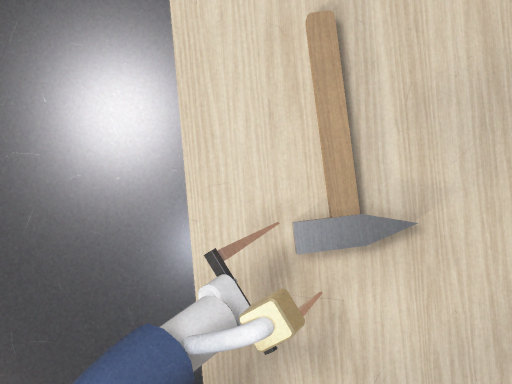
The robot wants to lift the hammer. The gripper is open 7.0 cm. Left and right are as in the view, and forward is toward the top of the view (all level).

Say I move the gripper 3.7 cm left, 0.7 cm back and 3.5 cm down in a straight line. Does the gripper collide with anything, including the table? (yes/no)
no
